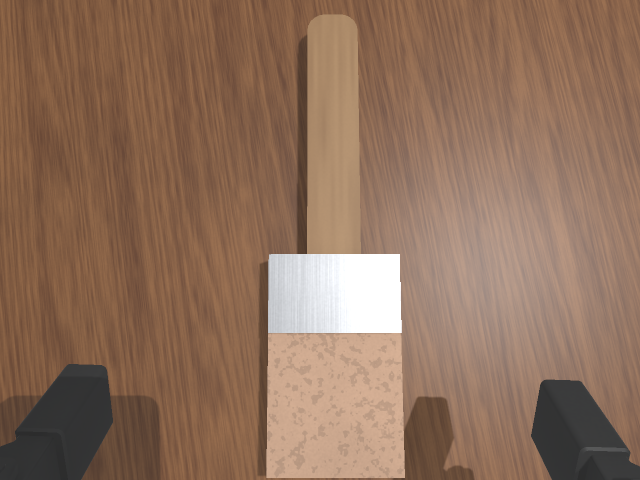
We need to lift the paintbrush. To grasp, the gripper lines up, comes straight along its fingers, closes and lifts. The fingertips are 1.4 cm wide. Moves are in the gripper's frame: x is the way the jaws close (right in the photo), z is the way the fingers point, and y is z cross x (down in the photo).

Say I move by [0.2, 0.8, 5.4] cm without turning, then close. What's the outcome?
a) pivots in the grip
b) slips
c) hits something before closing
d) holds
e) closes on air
d

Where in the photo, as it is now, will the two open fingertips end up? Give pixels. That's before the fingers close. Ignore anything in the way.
[178, 317] and [485, 327]

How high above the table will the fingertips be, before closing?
1.0 cm

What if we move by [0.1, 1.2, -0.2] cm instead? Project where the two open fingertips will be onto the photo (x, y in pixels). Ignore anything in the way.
[118, 441] and [535, 455]

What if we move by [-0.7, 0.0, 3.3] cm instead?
[127, 327] and [474, 338]

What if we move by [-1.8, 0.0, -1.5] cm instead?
[5, 433] and [475, 449]
